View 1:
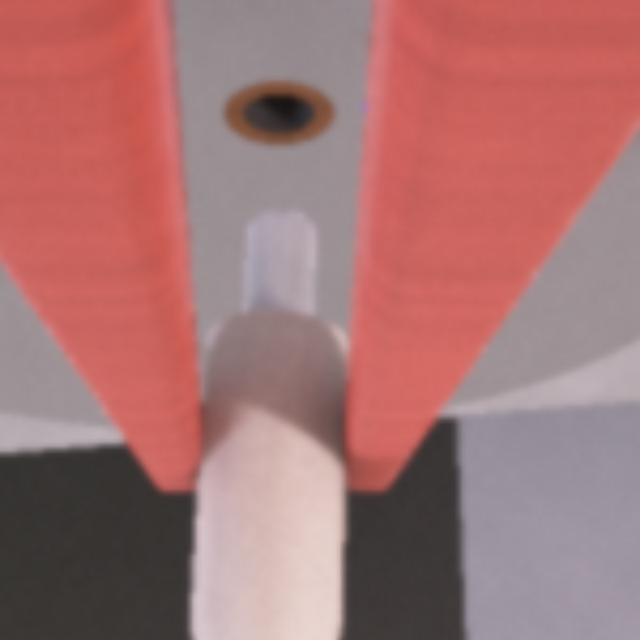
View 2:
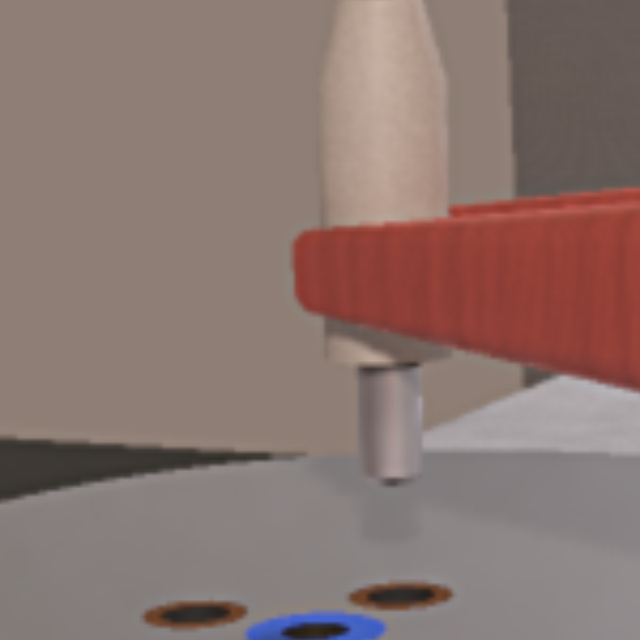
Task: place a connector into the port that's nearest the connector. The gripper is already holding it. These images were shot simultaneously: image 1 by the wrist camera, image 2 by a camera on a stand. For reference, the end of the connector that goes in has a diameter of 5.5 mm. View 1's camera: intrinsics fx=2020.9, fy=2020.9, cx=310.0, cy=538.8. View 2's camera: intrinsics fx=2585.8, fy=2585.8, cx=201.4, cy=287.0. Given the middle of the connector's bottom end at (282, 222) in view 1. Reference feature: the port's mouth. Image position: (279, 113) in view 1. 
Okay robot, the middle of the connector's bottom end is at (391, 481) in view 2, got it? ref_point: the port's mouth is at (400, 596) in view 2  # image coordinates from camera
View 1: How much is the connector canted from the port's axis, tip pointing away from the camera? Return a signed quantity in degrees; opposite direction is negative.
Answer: 0
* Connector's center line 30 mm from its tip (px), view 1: (268, 568)
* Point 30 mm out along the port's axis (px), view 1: (280, 444)
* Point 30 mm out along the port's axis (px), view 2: (382, 255)
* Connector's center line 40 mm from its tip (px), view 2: (379, 19)
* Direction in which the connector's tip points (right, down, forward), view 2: [0.03, 0.99, 0.10]
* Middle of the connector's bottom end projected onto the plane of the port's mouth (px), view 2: (397, 596)
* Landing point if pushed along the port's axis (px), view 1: (281, 114)
